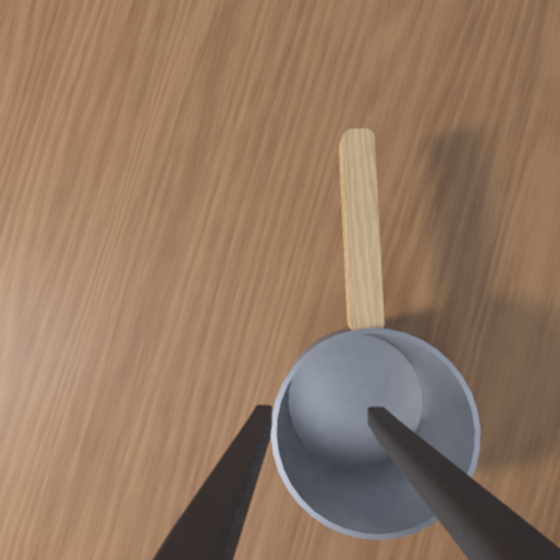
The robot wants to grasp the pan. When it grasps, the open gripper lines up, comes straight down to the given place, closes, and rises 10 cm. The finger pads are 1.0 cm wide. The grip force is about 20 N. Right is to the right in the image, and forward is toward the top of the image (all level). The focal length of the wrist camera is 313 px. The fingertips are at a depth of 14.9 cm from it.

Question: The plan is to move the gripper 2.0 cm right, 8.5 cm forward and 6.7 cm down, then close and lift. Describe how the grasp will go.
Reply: A finger hits the pan on the way in.
